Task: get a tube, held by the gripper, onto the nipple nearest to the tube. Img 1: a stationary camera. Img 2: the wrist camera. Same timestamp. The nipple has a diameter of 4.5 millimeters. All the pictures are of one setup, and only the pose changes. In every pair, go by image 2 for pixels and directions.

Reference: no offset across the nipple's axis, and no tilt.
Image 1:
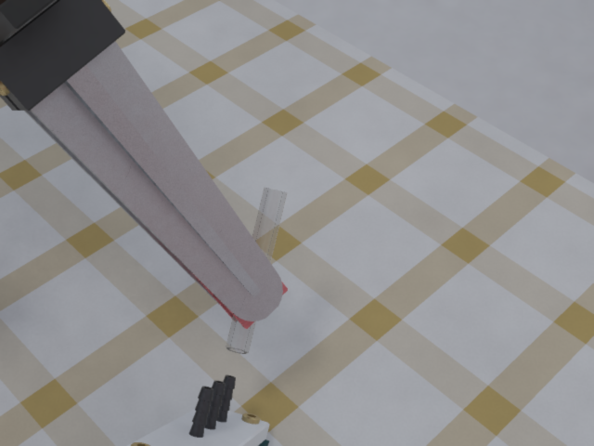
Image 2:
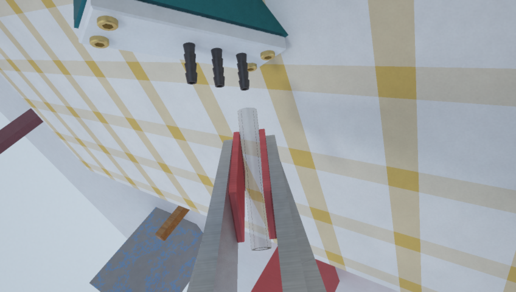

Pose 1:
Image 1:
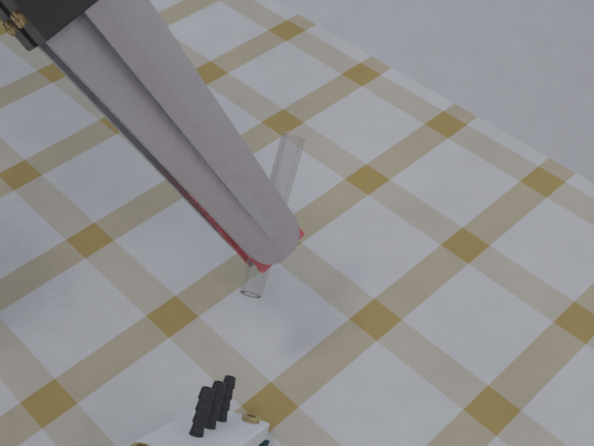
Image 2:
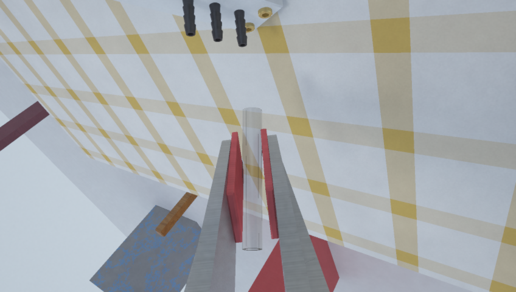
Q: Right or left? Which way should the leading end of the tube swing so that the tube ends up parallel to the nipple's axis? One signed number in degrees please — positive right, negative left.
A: -6

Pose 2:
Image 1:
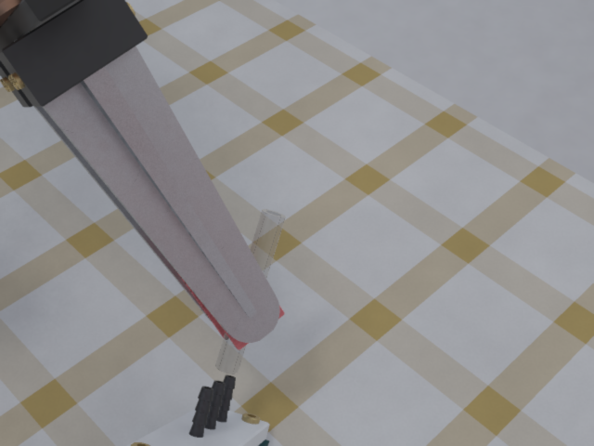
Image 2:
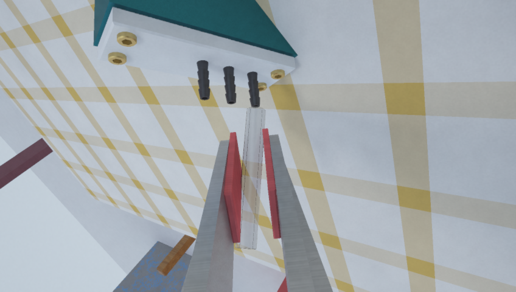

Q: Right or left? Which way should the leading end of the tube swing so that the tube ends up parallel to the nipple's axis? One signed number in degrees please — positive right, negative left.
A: -10

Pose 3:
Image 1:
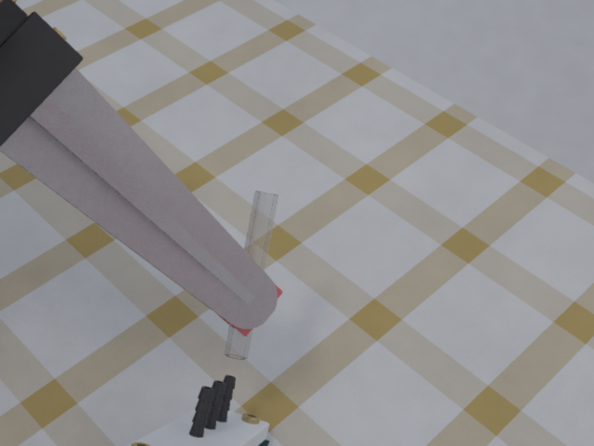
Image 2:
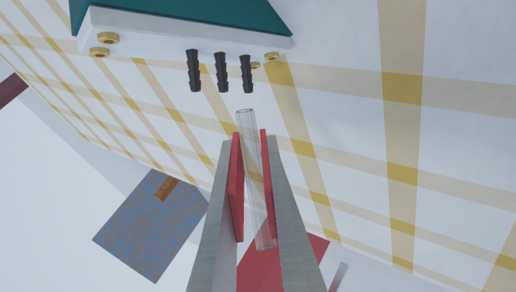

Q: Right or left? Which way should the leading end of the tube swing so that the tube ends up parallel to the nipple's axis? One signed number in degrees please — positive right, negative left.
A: 3

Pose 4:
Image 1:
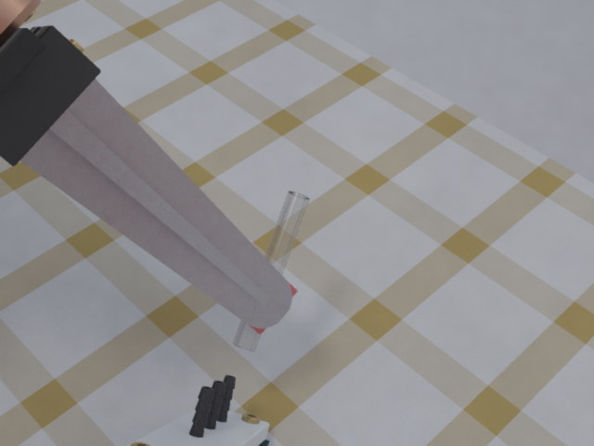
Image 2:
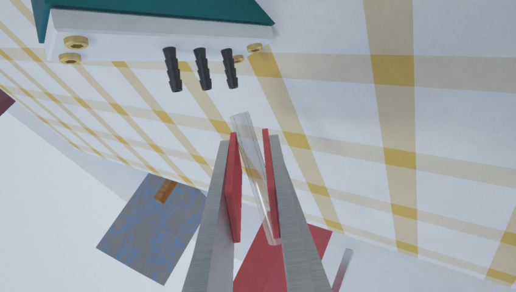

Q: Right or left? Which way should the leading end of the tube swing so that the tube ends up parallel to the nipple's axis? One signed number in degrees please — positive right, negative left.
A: 6

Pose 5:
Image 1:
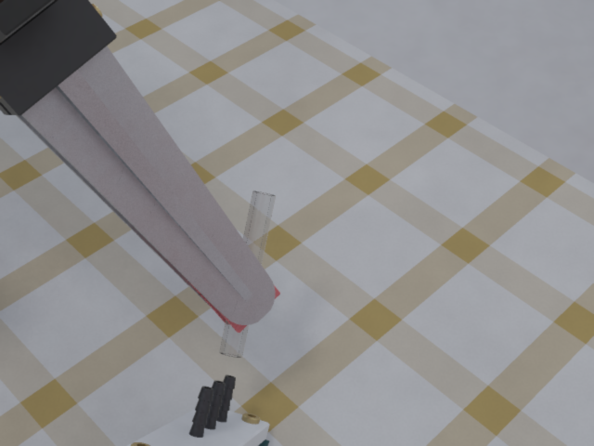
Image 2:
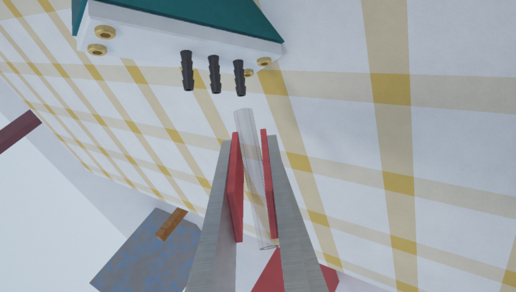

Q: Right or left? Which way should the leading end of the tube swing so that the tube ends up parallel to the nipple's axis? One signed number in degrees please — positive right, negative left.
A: 5
